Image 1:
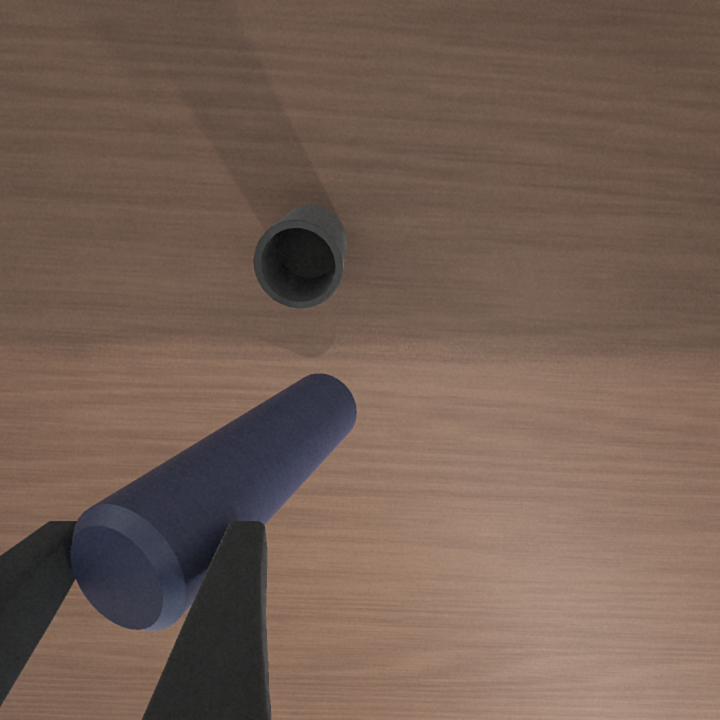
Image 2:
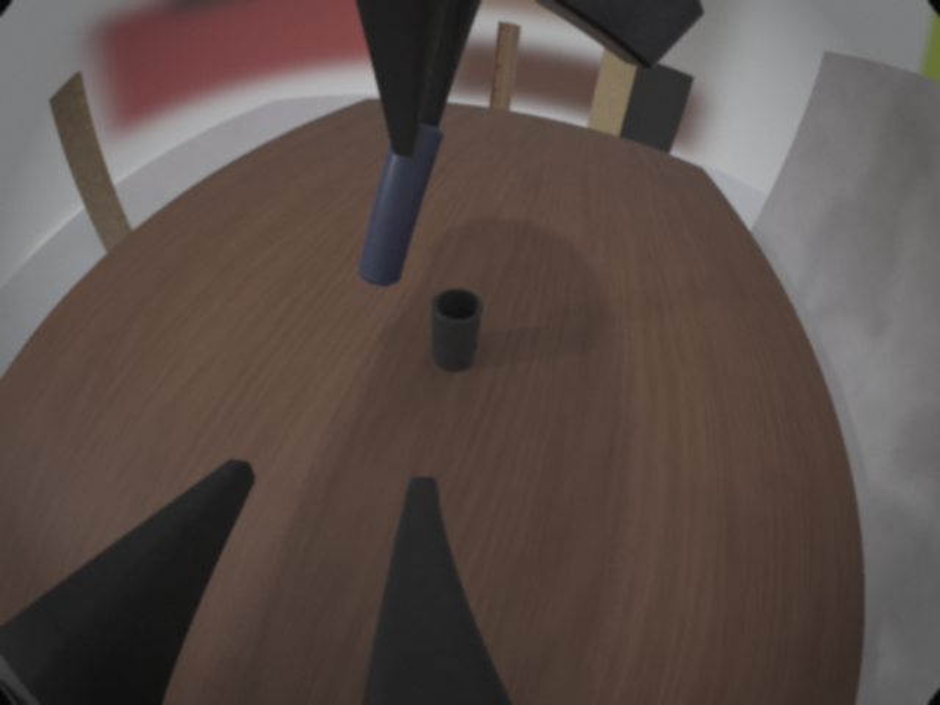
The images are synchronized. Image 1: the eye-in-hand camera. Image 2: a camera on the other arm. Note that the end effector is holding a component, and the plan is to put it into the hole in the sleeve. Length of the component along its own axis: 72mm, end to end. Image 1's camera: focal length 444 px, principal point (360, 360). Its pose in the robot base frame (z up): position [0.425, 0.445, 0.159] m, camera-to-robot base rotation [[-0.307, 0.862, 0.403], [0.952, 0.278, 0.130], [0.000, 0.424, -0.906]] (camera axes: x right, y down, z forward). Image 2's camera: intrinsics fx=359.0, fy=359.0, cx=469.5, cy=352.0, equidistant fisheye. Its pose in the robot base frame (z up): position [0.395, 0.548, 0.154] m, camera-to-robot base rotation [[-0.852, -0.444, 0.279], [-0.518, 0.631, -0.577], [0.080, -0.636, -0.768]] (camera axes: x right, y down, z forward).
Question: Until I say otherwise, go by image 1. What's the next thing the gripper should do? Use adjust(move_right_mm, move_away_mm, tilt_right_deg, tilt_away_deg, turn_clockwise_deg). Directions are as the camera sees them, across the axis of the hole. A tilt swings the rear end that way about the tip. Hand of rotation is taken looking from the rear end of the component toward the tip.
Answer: adjust(-17.0, -33.3, 21, 5, 0)
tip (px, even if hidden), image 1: (325, 405)
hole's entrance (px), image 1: (298, 266)
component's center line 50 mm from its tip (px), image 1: (214, 496)
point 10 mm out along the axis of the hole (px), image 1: (293, 275)
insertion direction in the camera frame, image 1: [0.00, -0.42, 0.91]
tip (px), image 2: (378, 278)
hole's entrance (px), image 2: (457, 304)
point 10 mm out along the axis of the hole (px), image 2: (458, 288)
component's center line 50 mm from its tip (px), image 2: (406, 172)
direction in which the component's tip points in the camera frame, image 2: [-0.32, 0.79, 0.52]
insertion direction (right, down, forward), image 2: [-0.08, 0.64, 0.77]
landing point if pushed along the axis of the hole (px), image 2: (380, 298)
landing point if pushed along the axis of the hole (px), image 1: (328, 384)

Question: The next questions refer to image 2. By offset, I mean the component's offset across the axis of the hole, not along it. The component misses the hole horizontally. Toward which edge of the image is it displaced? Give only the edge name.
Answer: left

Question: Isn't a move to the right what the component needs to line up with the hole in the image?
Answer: Yes
